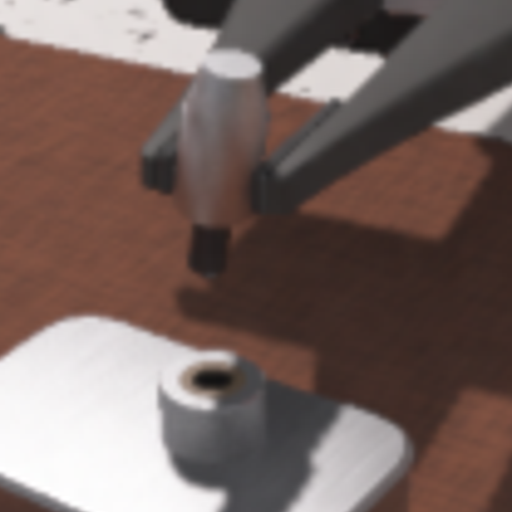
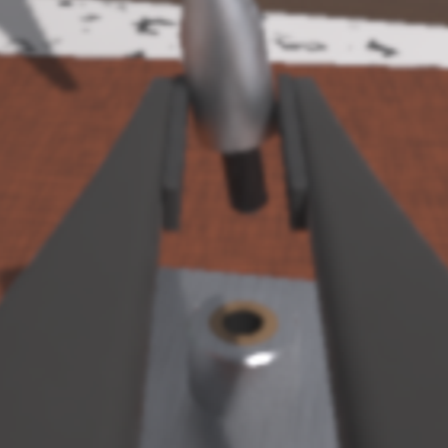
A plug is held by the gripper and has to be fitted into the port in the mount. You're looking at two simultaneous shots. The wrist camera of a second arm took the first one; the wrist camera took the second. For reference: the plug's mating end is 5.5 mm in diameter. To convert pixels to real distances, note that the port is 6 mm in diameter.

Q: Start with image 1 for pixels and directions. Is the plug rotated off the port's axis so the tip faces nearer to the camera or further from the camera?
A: Further
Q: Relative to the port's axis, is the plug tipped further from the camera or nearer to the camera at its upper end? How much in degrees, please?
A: Nearer, 6°
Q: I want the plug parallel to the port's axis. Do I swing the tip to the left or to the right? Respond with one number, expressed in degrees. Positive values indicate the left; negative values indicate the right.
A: -7
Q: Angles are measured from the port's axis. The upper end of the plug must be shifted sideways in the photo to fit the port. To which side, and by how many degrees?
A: Left, 7°
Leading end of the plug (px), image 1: [206, 269]
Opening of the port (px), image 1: [212, 379]
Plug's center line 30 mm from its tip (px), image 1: [230, 81]
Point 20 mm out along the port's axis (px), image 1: [210, 259]
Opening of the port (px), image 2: [243, 322]
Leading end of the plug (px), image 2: [250, 207]
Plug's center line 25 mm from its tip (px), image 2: [221, 33]
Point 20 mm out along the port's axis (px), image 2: [243, 191]
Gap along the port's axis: 18 mm
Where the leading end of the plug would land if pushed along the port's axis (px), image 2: [249, 324]
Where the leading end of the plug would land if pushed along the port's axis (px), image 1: [208, 376]
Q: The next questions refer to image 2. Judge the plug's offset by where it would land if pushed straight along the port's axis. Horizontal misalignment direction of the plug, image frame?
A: right
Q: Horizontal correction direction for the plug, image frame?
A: left
